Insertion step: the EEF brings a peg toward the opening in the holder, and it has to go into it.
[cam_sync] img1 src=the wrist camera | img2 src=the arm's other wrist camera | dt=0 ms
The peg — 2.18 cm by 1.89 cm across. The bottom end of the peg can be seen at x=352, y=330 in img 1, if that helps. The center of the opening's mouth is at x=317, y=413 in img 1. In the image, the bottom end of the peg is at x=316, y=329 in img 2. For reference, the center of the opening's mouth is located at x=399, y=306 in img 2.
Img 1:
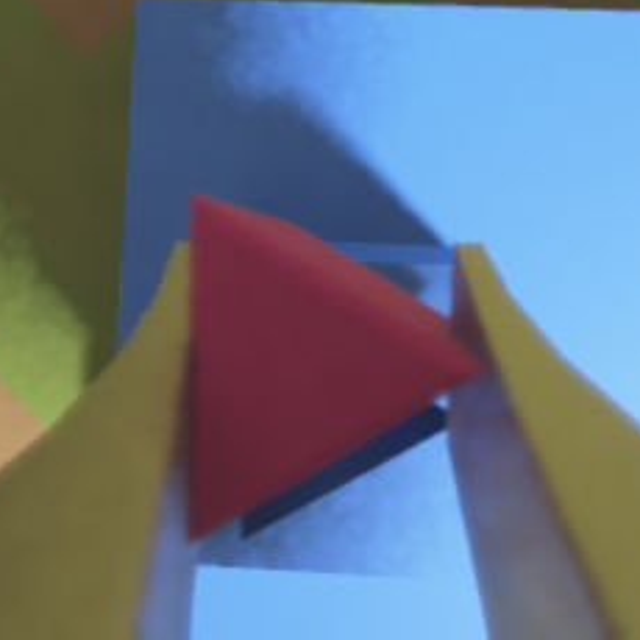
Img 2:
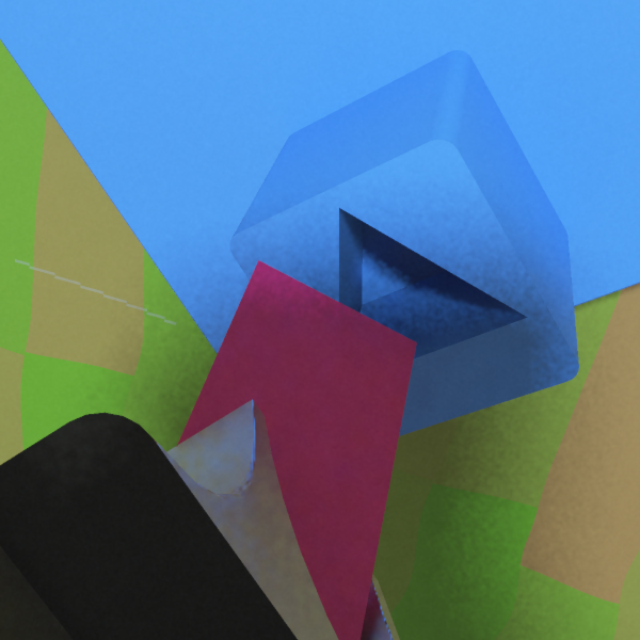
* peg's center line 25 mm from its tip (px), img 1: x=328, y=343
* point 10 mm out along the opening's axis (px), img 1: x=314, y=432
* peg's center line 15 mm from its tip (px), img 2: x=290, y=410
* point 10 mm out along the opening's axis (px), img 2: x=390, y=349
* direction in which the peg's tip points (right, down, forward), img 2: [0.29, -0.55, 0.78]
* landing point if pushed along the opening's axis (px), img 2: x=323, y=310
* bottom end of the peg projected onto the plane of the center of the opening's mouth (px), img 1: x=352, y=324

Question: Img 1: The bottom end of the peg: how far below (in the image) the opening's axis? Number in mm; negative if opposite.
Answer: -9.2

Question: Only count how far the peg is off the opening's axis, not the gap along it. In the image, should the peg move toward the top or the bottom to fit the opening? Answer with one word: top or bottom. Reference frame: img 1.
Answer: bottom

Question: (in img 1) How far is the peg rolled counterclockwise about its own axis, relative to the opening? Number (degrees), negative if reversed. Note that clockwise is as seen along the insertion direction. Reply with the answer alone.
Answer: +2

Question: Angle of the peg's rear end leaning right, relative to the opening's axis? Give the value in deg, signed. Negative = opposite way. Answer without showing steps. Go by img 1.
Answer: -5

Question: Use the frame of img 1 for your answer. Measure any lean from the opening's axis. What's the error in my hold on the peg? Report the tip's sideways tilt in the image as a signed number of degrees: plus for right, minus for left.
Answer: 5°

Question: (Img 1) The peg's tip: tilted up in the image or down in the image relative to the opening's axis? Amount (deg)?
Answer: 4° down

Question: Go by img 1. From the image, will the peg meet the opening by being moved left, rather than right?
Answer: Yes

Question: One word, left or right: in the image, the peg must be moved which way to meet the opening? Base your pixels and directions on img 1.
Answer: left
